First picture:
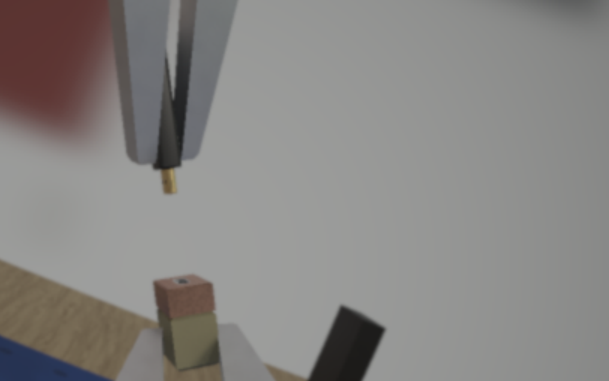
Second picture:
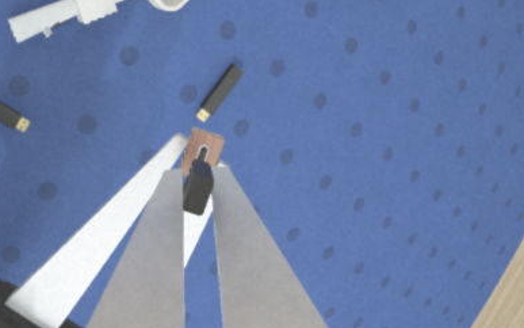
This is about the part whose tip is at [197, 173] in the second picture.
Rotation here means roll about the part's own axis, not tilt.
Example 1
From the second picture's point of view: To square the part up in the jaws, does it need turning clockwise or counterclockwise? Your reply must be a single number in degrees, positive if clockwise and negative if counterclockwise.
-22
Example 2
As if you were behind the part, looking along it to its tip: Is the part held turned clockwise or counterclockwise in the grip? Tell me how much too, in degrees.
clockwise, 22°
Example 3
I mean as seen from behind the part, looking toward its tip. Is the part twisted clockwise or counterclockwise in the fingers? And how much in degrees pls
clockwise, 22°
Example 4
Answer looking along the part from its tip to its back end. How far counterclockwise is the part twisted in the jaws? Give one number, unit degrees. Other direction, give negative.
22
